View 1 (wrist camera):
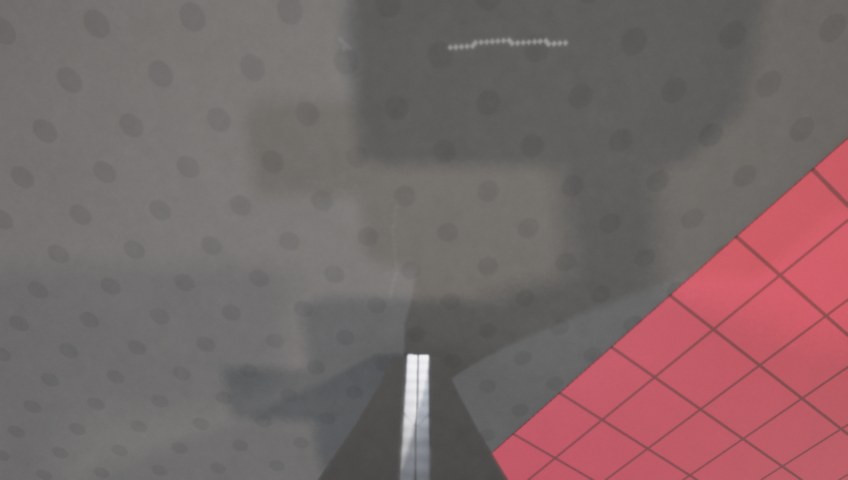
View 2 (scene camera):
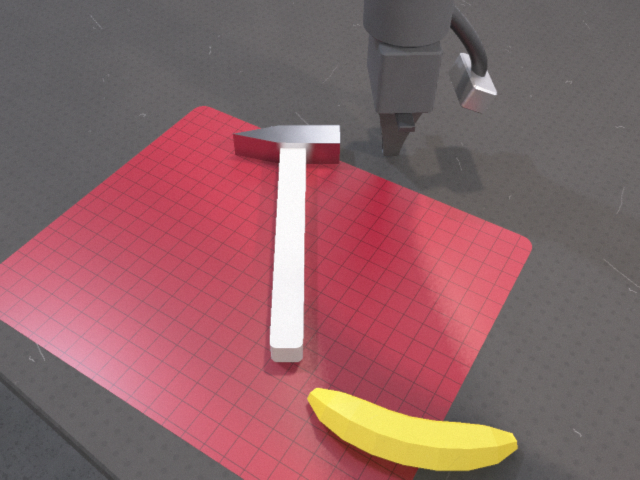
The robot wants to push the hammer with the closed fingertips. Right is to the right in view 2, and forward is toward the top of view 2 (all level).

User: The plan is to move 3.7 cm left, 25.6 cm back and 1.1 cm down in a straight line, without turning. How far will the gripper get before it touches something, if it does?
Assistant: About 10.6 cm
